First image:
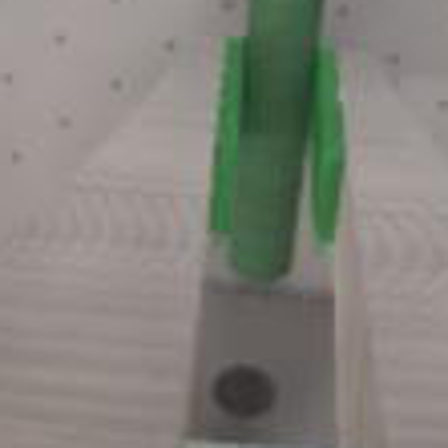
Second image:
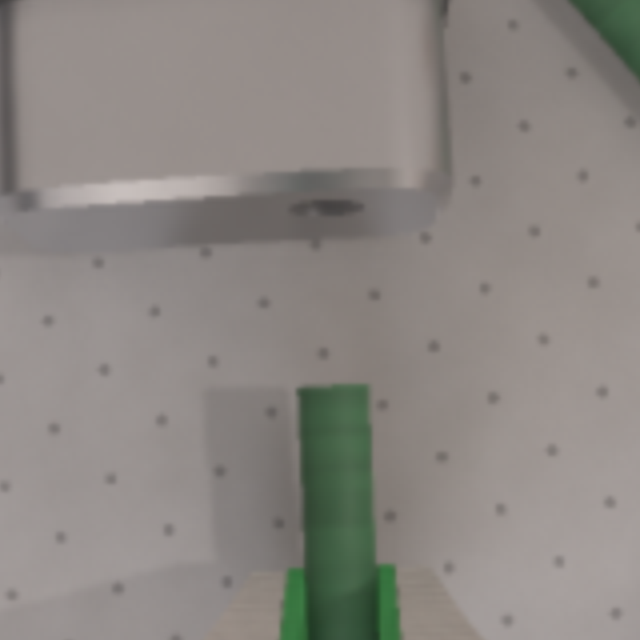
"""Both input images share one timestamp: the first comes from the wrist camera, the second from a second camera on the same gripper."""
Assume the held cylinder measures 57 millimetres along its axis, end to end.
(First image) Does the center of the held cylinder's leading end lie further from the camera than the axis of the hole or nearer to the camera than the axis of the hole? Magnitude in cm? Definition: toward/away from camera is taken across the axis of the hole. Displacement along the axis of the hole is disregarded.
Further, 0.60 cm
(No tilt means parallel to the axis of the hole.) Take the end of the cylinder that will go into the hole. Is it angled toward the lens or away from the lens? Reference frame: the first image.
Toward the lens
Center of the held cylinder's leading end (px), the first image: [259, 260]
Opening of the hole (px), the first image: [244, 391]
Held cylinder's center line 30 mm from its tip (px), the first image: [279, 72]
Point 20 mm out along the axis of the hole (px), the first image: [255, 294]
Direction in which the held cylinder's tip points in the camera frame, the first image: [-0.03, 0.82, 0.58]
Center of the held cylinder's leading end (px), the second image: [332, 386]
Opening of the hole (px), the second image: [325, 208]
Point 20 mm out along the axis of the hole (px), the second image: [333, 382]
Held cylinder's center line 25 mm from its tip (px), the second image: [341, 600]
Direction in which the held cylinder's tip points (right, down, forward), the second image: [-0.05, -1.00, -0.08]
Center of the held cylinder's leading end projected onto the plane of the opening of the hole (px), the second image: [325, 219]
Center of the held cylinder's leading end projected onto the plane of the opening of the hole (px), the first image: [248, 357]
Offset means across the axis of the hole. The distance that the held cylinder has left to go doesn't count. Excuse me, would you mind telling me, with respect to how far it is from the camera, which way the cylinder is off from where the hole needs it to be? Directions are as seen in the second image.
Too far from the camera
